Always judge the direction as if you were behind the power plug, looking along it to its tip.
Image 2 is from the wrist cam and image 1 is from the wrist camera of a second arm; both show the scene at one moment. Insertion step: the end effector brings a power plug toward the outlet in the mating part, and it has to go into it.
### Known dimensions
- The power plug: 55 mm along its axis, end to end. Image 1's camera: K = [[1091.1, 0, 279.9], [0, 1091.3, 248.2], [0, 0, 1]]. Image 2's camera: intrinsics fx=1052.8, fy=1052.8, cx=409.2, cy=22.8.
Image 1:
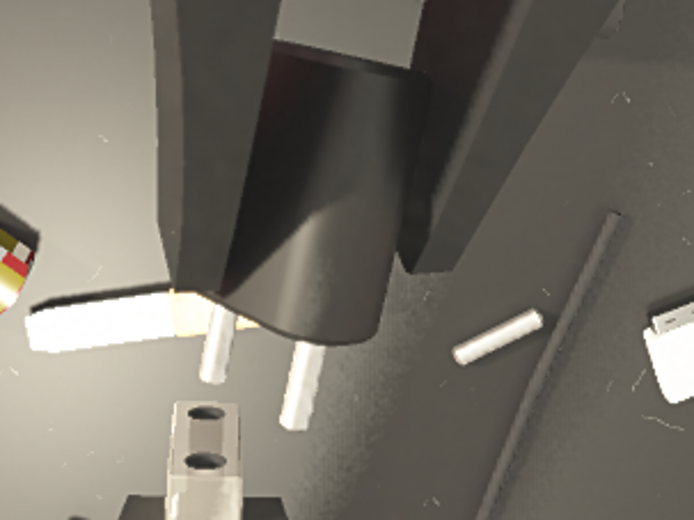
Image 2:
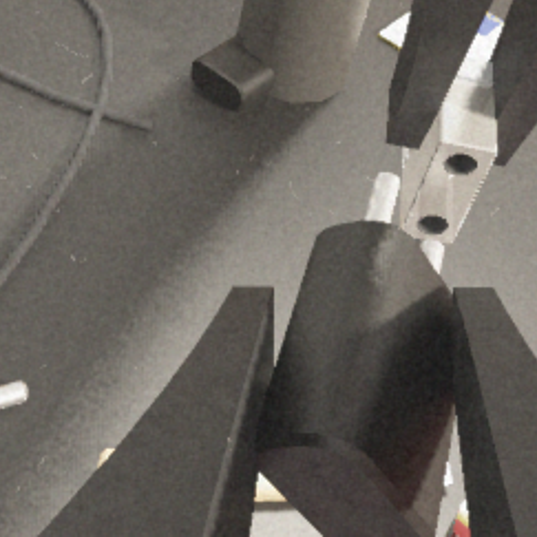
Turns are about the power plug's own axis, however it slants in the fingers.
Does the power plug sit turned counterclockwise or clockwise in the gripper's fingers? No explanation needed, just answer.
Counterclockwise
